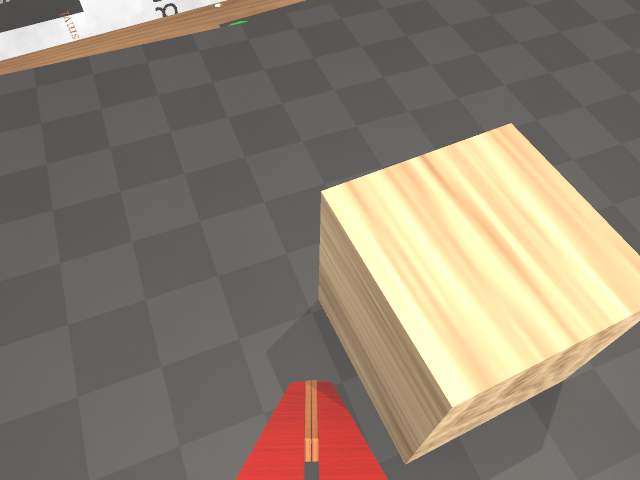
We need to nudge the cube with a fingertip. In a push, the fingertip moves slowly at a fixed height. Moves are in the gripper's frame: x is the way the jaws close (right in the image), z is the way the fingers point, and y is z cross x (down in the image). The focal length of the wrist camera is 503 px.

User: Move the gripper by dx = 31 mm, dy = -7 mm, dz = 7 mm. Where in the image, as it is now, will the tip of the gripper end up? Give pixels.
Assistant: [418, 355]

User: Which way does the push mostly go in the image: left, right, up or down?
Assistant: right

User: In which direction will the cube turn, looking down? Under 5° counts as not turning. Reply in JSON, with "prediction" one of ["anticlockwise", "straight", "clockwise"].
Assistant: {"prediction": "anticlockwise"}

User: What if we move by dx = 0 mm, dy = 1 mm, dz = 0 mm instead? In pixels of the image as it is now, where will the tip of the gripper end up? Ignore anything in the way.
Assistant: [311, 393]
